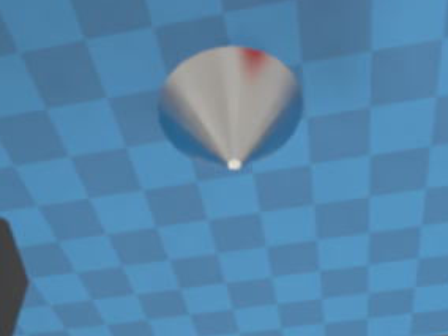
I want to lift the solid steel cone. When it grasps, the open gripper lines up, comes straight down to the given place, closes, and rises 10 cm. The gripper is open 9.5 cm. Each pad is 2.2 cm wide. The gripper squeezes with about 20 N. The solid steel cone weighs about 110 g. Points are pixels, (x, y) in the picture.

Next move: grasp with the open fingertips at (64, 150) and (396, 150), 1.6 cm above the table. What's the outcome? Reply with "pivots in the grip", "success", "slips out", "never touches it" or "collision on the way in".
slips out
